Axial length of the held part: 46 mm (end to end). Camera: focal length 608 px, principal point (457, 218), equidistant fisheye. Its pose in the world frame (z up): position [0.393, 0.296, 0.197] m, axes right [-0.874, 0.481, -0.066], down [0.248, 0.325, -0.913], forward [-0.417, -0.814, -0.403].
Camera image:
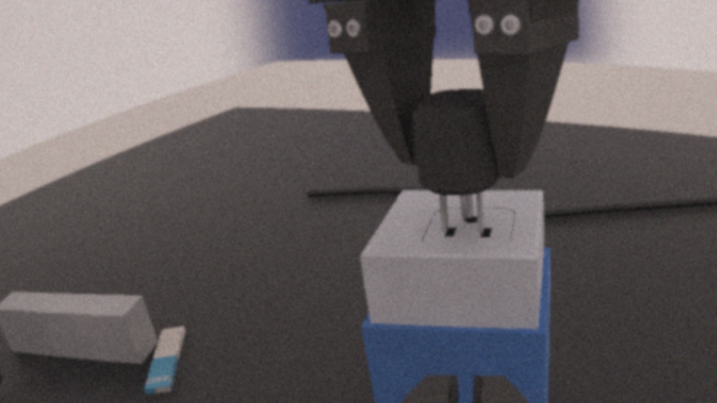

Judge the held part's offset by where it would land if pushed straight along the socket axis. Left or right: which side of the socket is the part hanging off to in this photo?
left
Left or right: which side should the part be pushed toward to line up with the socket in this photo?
right
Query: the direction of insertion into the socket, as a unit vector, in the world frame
[0.00, 0.00, -1.00]
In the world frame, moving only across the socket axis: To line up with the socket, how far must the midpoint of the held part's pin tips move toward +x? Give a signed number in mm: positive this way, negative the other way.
-2
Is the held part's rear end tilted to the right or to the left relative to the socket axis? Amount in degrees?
0°
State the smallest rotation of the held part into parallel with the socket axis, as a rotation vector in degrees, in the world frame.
[0, 0, 0]
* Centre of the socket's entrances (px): (470, 226)
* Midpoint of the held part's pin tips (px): (465, 222)
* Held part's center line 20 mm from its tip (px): (461, 170)
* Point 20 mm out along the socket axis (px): (466, 173)
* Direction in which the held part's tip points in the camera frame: [0.07, 0.91, 0.40]
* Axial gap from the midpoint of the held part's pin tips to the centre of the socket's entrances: 1 mm
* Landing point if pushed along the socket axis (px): (465, 226)
